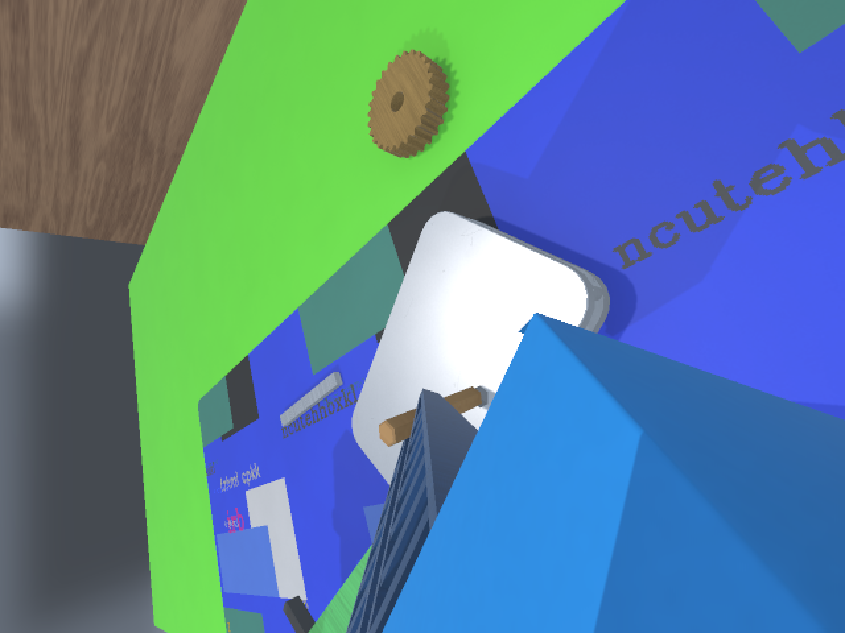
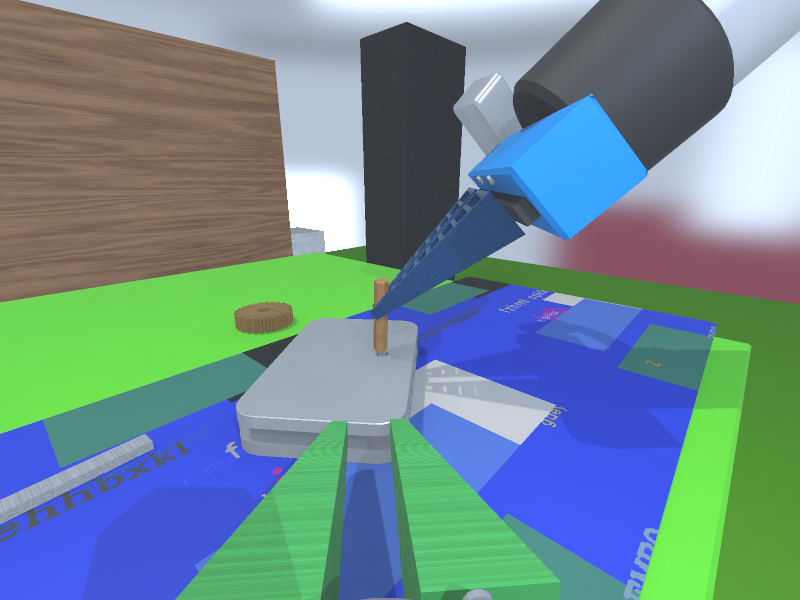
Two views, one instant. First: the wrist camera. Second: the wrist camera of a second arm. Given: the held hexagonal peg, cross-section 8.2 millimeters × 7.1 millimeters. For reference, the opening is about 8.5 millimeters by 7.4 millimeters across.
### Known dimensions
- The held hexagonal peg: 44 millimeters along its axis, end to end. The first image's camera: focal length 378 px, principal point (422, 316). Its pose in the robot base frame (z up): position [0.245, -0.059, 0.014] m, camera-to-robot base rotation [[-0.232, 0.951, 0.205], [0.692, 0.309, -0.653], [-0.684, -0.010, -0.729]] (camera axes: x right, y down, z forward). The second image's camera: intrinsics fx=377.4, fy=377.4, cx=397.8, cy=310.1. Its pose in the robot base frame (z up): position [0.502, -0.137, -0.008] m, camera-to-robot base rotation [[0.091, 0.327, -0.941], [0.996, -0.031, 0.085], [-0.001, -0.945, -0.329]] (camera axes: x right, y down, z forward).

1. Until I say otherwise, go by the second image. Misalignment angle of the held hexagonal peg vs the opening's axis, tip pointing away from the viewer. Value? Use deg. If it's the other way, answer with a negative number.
6

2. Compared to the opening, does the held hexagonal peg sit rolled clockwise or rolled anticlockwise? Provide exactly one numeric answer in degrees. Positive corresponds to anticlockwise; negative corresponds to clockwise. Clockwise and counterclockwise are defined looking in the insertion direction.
2
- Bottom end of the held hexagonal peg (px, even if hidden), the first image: (474, 396)
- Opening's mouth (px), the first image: (479, 396)
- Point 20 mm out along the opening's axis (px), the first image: (446, 405)
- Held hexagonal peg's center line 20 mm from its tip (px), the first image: (439, 411)
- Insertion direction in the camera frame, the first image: [0.68, 0.01, 0.73]
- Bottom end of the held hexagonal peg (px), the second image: (380, 349)
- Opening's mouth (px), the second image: (381, 353)
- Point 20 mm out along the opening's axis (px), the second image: (381, 322)
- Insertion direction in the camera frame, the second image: [0.00, 0.94, 0.33]
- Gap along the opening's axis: 2.8 mm
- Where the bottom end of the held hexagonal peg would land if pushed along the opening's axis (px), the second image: (380, 353)
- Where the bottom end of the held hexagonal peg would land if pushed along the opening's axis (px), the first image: (478, 395)
